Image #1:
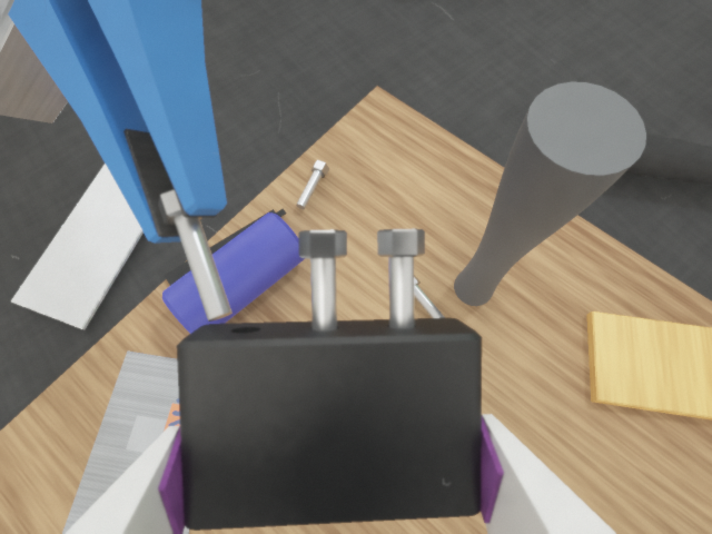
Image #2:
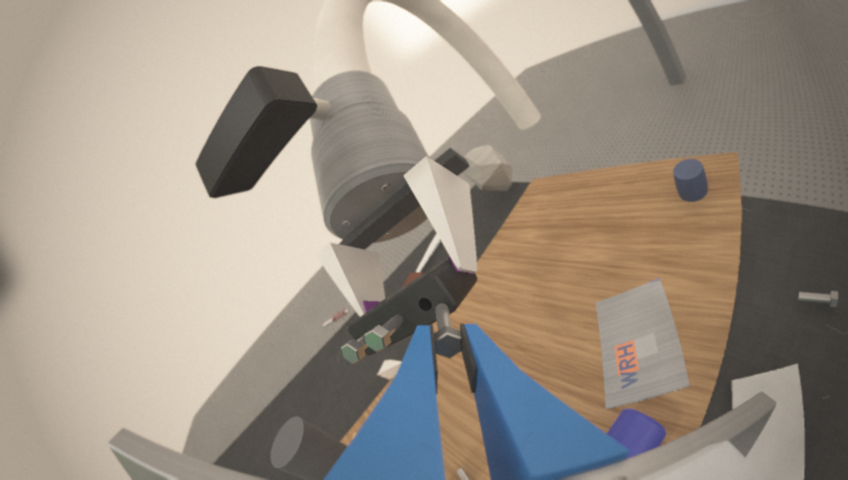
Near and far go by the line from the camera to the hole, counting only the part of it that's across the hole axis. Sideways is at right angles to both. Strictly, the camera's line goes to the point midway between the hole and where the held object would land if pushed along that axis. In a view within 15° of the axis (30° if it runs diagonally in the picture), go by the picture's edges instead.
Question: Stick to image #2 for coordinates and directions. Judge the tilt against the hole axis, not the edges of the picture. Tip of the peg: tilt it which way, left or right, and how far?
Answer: 18° to the right

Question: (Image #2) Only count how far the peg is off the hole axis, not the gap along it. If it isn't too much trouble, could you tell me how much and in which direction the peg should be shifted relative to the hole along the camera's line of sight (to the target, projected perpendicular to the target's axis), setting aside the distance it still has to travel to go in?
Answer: 5.0 mm away from the camera

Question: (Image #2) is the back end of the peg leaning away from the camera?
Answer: no

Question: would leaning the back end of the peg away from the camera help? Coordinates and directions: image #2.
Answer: yes

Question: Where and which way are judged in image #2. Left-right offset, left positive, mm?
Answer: -6.4 mm

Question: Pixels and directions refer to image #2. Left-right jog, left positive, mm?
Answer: 6.4 mm

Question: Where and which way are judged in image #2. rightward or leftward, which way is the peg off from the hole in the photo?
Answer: rightward
